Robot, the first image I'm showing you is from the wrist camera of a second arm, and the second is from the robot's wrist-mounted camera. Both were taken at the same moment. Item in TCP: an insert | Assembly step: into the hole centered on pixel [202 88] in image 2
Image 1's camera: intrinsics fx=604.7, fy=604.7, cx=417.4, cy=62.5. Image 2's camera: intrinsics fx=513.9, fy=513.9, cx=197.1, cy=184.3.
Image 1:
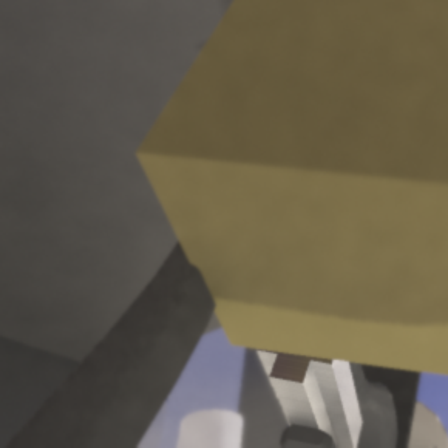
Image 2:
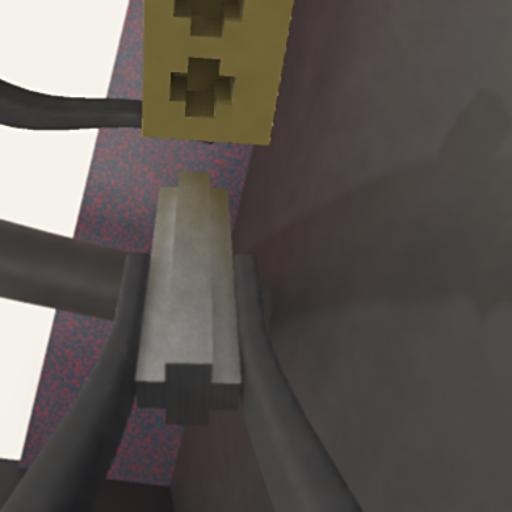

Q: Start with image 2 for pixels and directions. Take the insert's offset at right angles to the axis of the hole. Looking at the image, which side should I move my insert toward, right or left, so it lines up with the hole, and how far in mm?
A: Right, 1.5 mm

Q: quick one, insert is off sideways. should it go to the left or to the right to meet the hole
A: to the right

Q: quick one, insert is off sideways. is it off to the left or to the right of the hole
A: to the left

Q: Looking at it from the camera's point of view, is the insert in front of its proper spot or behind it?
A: behind

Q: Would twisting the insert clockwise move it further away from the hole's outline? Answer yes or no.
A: No
